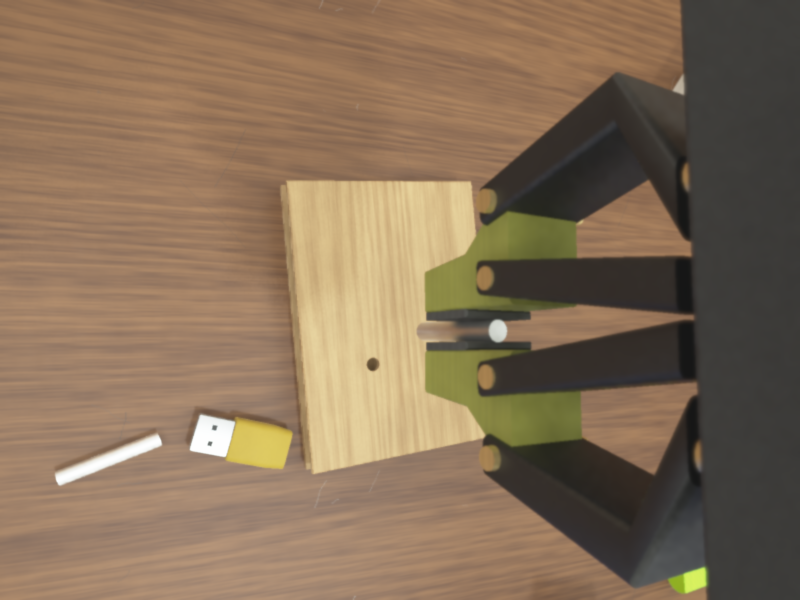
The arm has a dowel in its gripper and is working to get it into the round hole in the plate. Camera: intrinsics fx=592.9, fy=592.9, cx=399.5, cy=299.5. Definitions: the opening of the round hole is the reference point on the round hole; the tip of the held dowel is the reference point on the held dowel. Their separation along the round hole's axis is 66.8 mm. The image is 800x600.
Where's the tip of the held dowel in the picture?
(424, 331)
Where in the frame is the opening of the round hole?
(373, 364)
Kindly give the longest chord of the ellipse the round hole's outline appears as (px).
14 px
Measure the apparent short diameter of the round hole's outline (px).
13 px
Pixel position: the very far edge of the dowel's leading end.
(432, 332)
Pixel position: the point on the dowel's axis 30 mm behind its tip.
(497, 330)
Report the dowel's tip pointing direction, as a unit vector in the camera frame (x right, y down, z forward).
[-0.48, 0.05, 0.88]
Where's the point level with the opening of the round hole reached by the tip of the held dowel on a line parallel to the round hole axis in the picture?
(338, 330)
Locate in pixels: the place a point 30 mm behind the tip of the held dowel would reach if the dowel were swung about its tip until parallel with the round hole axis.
(489, 332)
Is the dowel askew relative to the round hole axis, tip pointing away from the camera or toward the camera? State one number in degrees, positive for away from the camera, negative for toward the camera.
-4
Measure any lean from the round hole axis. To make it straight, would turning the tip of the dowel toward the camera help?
No
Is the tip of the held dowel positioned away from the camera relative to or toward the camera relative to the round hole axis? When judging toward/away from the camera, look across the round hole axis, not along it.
Toward
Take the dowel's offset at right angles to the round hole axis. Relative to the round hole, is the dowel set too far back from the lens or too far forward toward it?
Too far forward toward the lens, 14 mm.
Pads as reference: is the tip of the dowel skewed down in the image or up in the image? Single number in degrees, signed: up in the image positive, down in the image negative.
1
